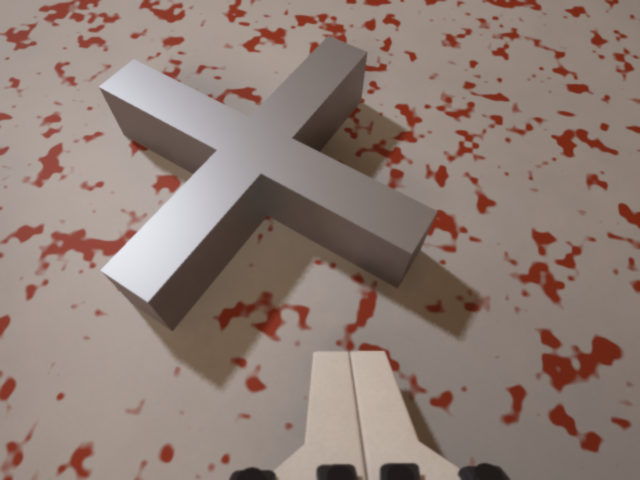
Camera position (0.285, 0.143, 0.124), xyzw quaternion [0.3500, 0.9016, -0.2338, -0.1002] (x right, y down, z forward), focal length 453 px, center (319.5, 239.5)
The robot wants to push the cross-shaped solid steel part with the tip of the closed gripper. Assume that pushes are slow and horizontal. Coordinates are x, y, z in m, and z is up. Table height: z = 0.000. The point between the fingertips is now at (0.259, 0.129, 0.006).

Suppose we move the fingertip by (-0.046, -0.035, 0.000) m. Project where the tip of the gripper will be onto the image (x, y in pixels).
(375, 191)

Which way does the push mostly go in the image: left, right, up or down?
up

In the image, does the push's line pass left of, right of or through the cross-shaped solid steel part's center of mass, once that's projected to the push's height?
Right of it

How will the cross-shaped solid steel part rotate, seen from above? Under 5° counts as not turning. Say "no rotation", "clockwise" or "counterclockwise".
counterclockwise

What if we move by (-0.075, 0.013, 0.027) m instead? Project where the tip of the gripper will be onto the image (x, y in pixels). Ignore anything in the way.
(603, 182)

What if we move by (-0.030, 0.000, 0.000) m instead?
(425, 297)
